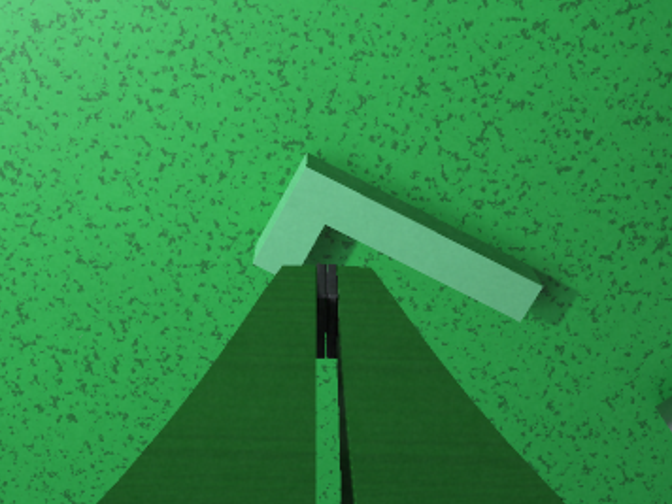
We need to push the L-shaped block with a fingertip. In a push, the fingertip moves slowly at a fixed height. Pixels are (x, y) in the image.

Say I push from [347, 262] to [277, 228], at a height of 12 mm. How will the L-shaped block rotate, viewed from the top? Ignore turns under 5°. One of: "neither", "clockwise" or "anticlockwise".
clockwise
